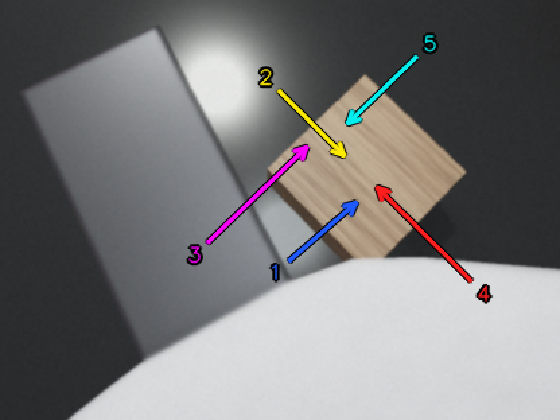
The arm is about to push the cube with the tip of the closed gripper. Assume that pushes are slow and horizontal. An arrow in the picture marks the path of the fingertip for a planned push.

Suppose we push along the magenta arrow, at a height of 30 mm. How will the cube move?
It slides, and turns clockwise by about 35° (seen from above).
